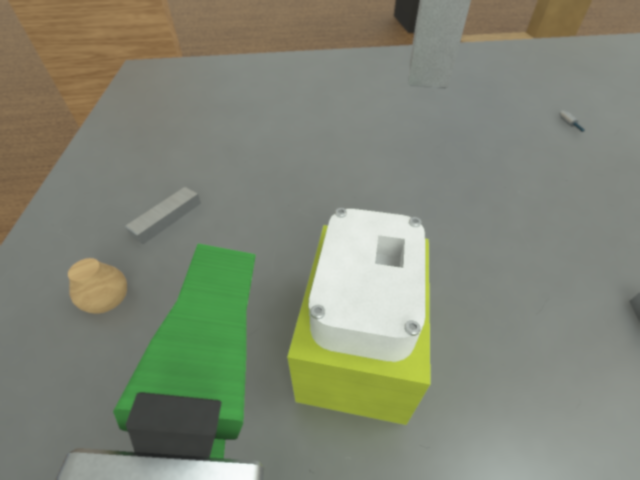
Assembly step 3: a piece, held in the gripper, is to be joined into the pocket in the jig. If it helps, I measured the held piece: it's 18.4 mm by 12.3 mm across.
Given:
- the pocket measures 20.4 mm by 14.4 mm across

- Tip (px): (427, 76)
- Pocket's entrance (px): (390, 250)
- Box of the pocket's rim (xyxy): [374, 235, 405, 268]
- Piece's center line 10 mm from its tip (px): (434, 44)
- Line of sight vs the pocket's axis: 42°
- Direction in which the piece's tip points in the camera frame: [0.01, 0.68, 0.74]
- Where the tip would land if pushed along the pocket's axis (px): (390, 252)
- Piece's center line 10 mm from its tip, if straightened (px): (434, 44)
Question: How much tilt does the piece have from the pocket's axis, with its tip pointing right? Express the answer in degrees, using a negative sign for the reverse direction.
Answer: 0
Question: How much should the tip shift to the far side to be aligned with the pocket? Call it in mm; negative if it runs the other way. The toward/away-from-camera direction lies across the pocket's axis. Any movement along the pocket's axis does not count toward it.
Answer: 1
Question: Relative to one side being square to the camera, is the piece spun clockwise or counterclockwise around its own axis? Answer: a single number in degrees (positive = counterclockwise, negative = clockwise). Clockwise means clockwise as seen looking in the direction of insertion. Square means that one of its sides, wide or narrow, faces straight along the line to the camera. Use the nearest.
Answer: 5
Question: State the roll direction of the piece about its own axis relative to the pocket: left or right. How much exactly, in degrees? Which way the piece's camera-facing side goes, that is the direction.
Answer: 0°
